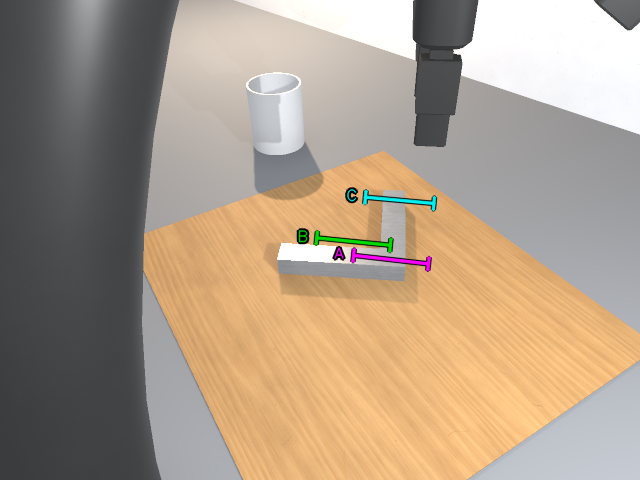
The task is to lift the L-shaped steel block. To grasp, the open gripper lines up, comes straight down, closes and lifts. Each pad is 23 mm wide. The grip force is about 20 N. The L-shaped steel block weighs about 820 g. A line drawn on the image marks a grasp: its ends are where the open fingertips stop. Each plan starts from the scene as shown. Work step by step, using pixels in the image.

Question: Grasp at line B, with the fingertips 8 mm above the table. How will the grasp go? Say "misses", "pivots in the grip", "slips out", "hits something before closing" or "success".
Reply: Open fingertips: (316, 237) and (390, 245)
Way in: a finger hits the L-shaped steel block at (391, 244).
Answer: hits something before closing

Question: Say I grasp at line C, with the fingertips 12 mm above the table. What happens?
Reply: Open fingertips: (365, 197) and (433, 203)
Way in: clear.
The fingers overlap it by 7 mm from their tips.
Width at the pads: 24 mm
Once gripped, the pads press on it head-on.
Weight: about 820 g
Center of mass: (366, 244), 83 mm horizontally from the middle of where it's gripped
That's more twist than the pads can resist.
Answer: It swings in the fingers, since they grip too far from its center of mass.
